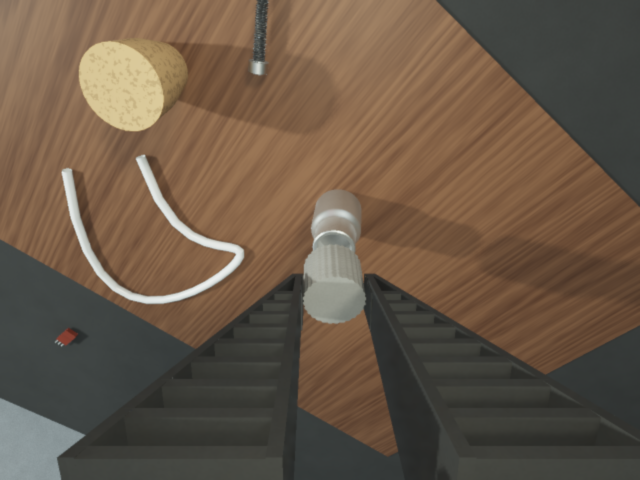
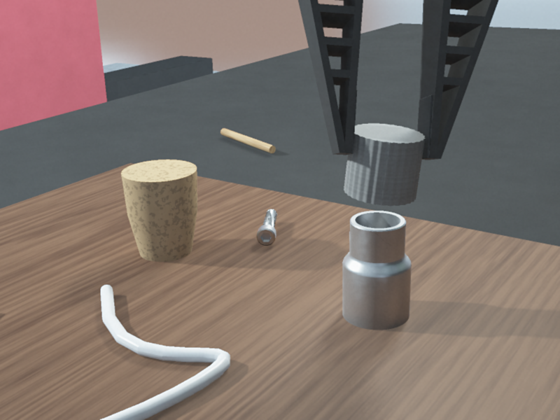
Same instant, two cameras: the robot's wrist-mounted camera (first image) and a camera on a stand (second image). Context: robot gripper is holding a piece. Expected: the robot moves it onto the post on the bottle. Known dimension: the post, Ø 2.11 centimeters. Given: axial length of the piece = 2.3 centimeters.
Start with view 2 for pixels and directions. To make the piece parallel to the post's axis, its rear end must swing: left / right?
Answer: left
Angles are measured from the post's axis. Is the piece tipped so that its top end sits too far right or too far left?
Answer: right
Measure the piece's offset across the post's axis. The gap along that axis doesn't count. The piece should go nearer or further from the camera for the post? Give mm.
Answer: Further, 2 mm.
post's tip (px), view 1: (333, 249)
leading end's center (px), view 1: (332, 267)
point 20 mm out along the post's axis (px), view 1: (331, 274)
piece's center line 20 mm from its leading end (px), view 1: (334, 296)
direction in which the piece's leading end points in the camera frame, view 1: [0.00, -0.56, 0.83]
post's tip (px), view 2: (377, 220)
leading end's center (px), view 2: (379, 193)
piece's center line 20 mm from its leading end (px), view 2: (386, 141)
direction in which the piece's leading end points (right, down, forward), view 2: [-0.08, 0.93, 0.35]
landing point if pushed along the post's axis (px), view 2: (379, 222)
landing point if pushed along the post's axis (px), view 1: (333, 253)
